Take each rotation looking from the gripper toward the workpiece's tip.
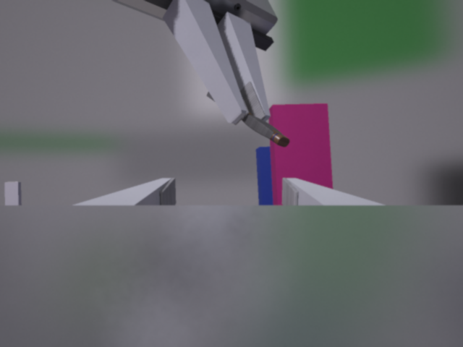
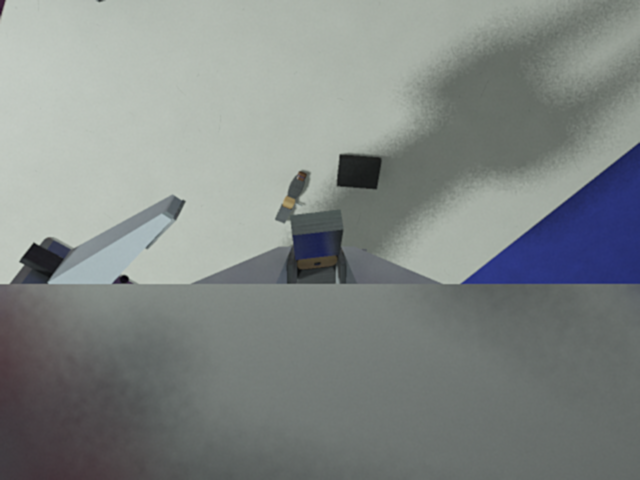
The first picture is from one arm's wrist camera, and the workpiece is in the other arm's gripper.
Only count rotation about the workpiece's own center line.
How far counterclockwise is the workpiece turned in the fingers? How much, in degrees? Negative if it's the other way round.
7
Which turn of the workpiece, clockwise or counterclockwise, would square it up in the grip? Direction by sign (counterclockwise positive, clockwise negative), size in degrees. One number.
-7
